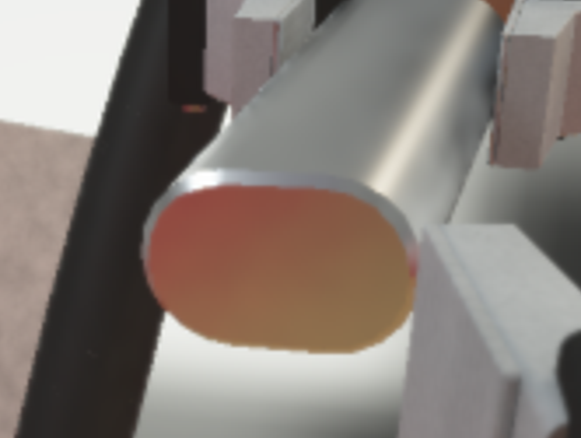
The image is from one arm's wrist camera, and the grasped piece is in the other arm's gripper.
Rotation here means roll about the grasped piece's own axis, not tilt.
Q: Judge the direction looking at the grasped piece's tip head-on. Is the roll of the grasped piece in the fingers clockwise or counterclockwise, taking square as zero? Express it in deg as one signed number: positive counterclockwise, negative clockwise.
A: 3
